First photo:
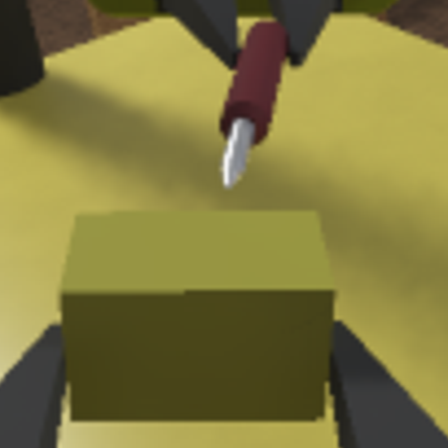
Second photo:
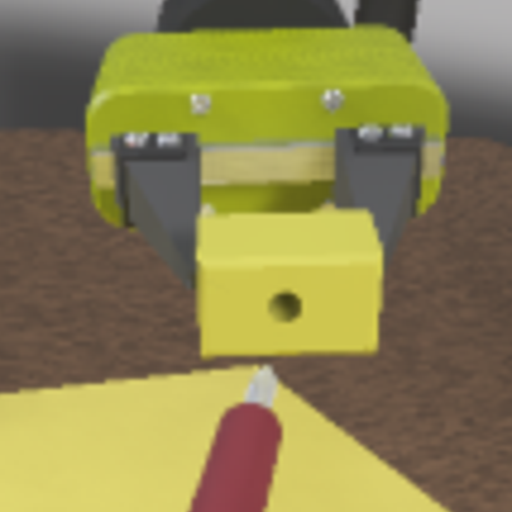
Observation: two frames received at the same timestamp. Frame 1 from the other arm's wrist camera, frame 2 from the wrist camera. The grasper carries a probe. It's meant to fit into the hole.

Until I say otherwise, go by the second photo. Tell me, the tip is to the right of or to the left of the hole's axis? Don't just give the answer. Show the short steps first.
Tip at [268, 367], hole at [285, 307]
Gap along the axis ≈ 26.1 mm
Pushed straight in, it lands at [261, 303]
Its miss has a component of 22.7 px to the left
Scale that way ≈ 5.18 px/mm
Offset = 22.7 / 5.18 = 4.4 mm
Answer: Left
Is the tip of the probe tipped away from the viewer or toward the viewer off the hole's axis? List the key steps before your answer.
If it were straight, the probe would be seen about 29° from end-on
It's seen about 24° from end-on
Its back end leans 29 - 24 = 5° toward the viewer, so its tip points away from the viewer
Answer: Away
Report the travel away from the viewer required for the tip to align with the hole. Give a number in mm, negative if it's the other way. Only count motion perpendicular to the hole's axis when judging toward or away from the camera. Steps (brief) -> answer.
The second photo: tip at [268, 367], hole at [285, 307]
The first photo: tip at [227, 187], hole at [203, 266]
Let g be the gap along the axis, d the offset away from the second photo's camera, and s the offset to the right in the second photo
s ≈ -4.4 mm
In the second photo it looks 9.7 mm out along the axis: 0.43 g + 0.9 d + 0.02 s = 9.7
In the first photo it looks 13.7 mm out along the axis: 0.49 g - 0.86 d + 0.11 s = 13.7
Solving: g = 26.1 mm, d = -1.6 mm
Answer: 1.6
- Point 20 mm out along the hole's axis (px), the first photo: [202, 208]
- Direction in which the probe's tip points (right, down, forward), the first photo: [-0.15, 0.60, -0.79]
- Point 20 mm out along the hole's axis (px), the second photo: [292, 355]
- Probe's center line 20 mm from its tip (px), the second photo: [254, 417]
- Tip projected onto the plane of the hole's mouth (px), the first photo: [232, 260]
